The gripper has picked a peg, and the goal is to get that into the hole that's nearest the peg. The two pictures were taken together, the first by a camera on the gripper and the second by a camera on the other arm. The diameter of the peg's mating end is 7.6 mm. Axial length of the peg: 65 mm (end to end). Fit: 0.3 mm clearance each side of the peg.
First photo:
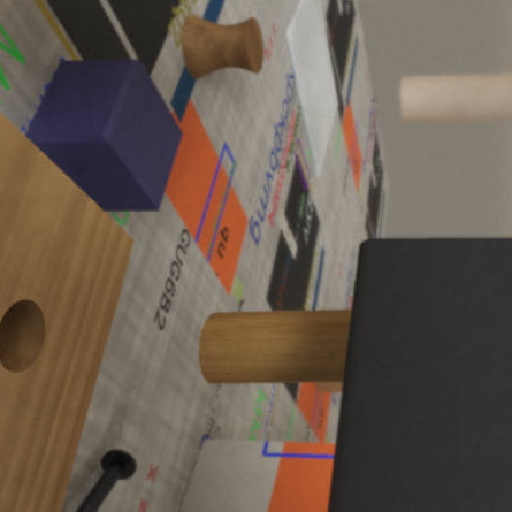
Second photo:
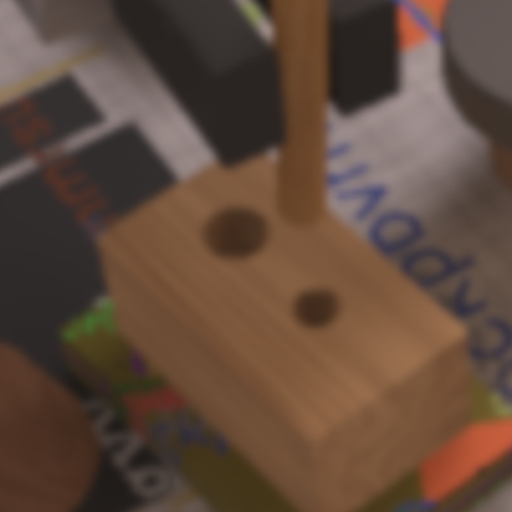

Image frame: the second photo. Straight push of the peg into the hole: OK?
No. Swing the peg's tail end 4° to the left, pivoting on its tip. Move the peg 0.8 mm nearer to the camera. Then push it straight in.
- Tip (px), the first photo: [214, 347]
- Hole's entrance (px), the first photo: [22, 335]
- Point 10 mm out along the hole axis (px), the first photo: [107, 337]
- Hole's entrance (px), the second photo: [316, 307]
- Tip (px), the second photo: [302, 208]
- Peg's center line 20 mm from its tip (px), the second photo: [300, 110]
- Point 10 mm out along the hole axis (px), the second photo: [311, 266]
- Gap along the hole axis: 22.6 mm
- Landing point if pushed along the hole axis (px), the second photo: [312, 304]
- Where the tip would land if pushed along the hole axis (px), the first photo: [19, 343]
